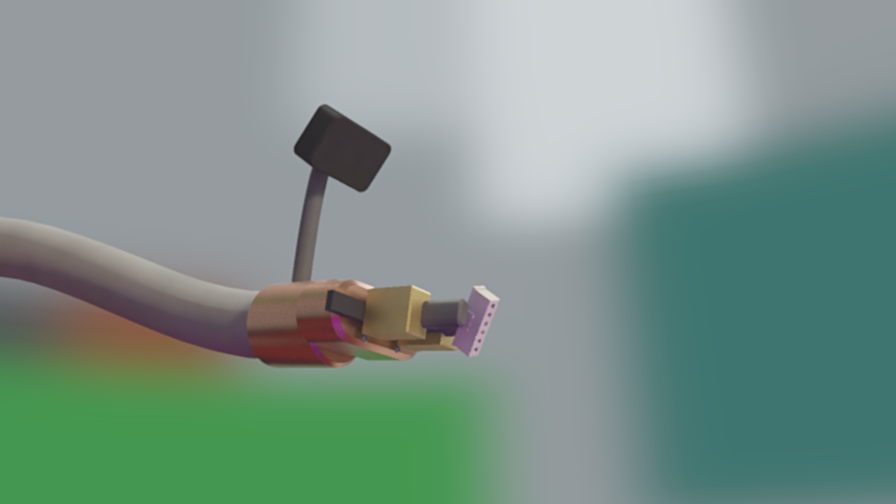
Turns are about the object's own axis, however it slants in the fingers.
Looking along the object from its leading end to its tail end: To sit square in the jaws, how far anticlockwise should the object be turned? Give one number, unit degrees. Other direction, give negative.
-19
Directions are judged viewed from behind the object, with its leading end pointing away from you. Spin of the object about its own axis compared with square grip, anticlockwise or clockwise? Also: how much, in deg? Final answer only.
clockwise, 19°
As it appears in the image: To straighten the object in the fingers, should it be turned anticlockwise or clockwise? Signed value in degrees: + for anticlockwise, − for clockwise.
-19
